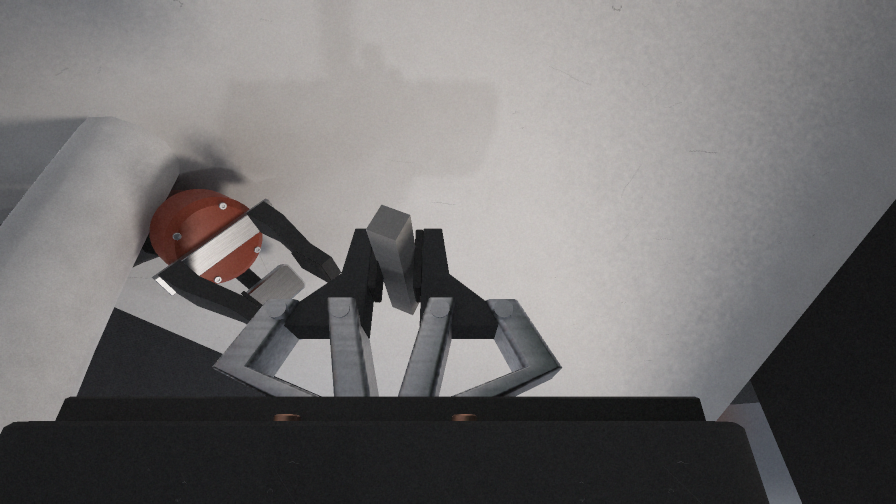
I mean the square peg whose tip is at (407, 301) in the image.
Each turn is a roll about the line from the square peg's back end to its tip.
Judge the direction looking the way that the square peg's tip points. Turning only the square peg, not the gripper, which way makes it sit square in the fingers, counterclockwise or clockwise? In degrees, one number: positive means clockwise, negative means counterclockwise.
-23
